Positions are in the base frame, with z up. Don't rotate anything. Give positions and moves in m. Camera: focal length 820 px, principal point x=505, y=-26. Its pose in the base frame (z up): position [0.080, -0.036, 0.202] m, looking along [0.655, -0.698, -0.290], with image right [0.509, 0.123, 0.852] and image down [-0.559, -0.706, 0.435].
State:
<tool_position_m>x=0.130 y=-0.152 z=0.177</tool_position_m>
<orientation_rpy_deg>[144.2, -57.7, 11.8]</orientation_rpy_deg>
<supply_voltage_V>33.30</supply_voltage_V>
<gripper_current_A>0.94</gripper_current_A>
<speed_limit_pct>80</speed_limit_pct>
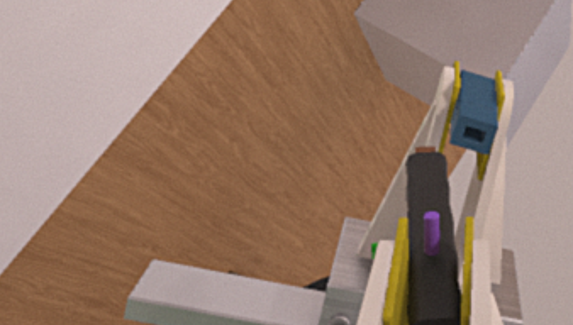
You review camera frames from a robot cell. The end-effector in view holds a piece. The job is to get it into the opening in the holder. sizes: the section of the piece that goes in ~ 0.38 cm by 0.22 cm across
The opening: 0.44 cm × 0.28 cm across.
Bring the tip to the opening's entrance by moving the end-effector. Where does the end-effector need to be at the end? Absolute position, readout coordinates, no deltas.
x=0.142 y=-0.158 z=0.181
